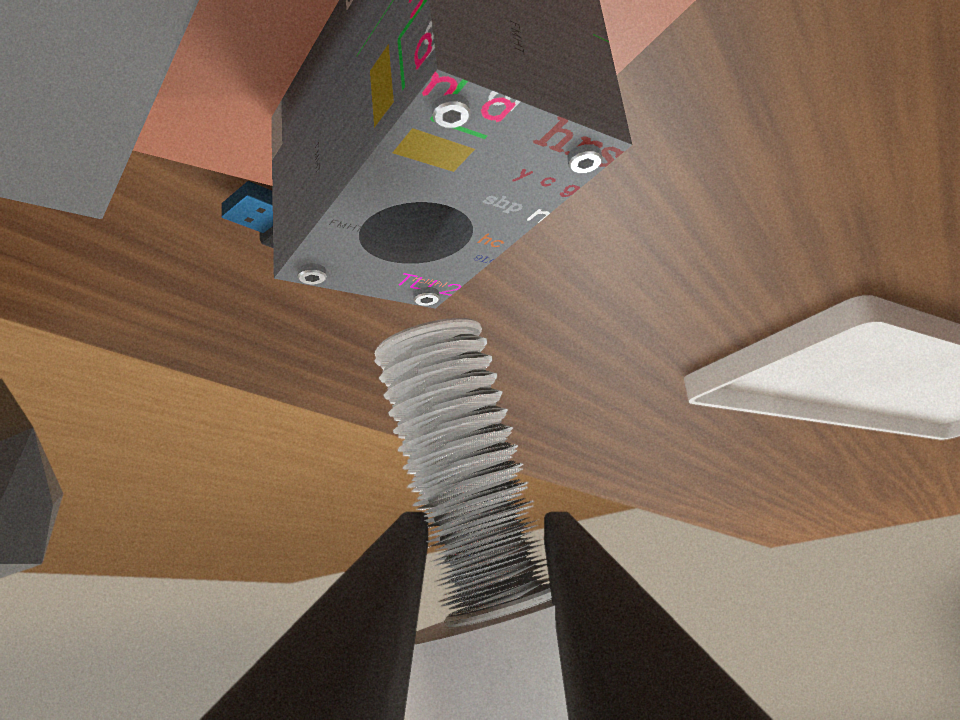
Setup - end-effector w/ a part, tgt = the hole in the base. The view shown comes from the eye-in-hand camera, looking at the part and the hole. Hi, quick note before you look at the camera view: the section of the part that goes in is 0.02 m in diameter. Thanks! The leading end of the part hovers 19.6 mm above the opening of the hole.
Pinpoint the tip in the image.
[427, 338]
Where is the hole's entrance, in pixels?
[416, 234]
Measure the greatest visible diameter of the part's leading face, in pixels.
103 px
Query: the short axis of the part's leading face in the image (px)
29 px
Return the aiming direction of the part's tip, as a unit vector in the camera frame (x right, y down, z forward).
[-0.27, -0.94, 0.22]
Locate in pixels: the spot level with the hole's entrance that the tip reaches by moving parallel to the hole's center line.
[418, 241]
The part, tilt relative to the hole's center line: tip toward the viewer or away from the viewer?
toward
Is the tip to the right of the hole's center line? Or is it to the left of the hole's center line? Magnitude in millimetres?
0 mm
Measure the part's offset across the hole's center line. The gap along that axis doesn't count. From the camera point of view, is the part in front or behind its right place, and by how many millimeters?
Behind, 2 mm
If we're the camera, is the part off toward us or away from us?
away from us
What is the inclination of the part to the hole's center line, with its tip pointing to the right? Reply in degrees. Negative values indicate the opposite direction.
-10
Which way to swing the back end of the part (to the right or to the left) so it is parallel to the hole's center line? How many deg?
left, 10°
